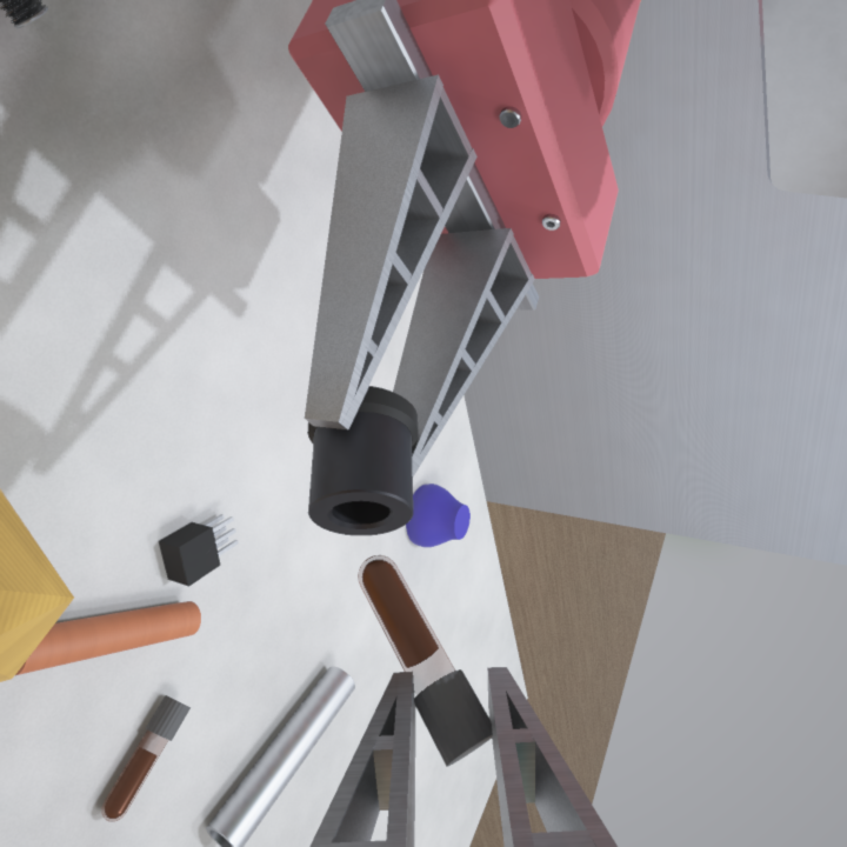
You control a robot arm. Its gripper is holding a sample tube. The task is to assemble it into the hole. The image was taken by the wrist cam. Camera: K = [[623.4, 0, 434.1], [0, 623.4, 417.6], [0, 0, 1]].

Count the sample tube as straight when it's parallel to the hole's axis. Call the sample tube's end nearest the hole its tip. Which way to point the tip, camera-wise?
Toward the camera.
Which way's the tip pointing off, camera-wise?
Away from the camera.
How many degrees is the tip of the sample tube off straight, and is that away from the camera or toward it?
3°, away from the camera
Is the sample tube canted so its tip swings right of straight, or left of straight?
Left
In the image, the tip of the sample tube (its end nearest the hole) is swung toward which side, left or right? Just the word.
left
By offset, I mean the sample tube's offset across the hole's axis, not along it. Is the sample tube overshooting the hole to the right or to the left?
right
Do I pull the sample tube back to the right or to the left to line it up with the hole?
left
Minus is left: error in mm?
1.9 mm
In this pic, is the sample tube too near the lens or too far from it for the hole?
Too far
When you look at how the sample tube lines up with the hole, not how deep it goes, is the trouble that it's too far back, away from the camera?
Yes
